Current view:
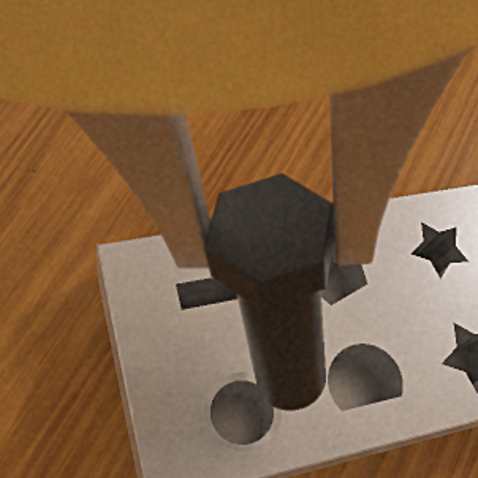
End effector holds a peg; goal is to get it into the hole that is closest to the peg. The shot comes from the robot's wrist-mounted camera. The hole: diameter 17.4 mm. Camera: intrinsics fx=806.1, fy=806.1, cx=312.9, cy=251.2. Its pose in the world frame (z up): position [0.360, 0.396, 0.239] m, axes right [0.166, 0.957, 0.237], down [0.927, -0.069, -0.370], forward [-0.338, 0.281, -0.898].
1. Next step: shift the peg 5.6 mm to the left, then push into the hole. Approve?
Not yet. Swing the peg's rear end 16 degrees to the right and 13 degrees toward the bottom of the picture, pivoting on its lower end. Then make that move, and push it straight in.
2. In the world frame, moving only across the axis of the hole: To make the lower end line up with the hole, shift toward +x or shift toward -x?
-x
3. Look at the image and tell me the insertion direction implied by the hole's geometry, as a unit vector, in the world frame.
[0.00, 0.00, -1.00]
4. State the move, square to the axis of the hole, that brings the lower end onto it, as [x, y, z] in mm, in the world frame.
[-0.7, -5.6, 0.0]
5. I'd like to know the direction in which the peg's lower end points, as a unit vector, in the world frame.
[0.26, 0.23, -0.94]
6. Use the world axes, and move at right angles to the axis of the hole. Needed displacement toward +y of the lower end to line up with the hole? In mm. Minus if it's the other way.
-5.6
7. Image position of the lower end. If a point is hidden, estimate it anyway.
(291, 382)
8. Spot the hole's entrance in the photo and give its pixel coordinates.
(243, 410)
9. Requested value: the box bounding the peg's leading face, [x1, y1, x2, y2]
[265, 358, 317, 406]
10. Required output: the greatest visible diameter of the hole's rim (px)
65 px
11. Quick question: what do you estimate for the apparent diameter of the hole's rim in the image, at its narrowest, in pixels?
63 px
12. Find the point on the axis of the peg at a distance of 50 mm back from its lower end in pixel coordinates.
(274, 259)
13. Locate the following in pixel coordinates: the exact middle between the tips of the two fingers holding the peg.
(275, 255)
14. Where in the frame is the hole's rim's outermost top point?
(244, 378)
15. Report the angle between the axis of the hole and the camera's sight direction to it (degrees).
14 degrees
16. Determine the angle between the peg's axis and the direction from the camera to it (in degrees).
26 degrees
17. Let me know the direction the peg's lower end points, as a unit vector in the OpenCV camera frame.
[0.04, 0.58, 0.82]
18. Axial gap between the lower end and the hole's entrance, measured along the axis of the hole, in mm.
Hard to tell when looking along the axis: about 14 to 38 mm. A look from the side would help.
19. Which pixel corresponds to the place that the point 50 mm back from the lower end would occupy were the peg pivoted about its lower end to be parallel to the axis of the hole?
(352, 317)
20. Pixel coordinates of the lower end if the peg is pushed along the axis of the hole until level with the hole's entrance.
(264, 410)
